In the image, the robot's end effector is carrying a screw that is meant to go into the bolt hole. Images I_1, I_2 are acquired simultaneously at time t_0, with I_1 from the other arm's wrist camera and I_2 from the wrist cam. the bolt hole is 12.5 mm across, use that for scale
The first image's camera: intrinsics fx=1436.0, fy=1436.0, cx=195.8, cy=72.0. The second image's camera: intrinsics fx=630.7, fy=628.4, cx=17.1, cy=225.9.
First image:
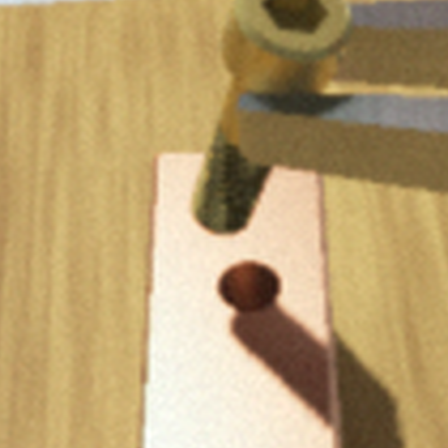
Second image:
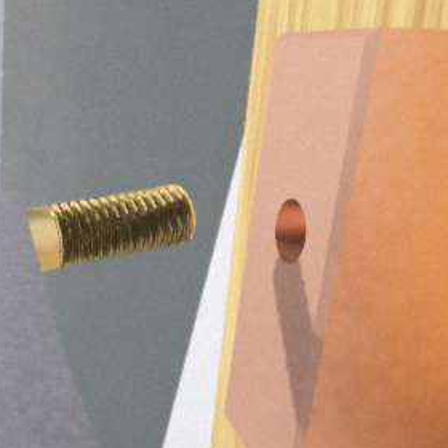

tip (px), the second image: (180, 214)
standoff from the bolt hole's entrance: 19.7 mm
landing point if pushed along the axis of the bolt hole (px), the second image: (280, 216)
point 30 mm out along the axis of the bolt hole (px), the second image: (131, 227)
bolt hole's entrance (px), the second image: (289, 231)
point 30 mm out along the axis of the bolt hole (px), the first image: (244, 177)
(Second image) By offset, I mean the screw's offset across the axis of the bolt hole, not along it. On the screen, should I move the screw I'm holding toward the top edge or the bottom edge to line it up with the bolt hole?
bottom
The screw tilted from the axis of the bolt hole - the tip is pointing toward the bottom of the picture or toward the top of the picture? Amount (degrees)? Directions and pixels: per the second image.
up, 11°
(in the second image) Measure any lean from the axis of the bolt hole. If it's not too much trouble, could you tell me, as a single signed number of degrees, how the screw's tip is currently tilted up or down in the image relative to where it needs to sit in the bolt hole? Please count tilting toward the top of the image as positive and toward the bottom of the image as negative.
+11°
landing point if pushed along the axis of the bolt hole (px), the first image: (225, 279)
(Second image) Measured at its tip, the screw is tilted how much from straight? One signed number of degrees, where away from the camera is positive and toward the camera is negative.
+12°
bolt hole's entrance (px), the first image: (249, 286)
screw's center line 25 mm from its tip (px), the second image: (58, 235)
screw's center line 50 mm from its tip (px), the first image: (286, 32)
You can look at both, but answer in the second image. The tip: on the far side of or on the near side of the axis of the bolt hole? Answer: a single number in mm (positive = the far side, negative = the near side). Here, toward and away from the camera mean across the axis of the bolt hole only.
4.0
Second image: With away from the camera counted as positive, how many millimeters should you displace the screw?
-4.0 mm
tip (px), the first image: (220, 210)
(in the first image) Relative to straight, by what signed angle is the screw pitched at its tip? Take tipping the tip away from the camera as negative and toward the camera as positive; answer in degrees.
-8°
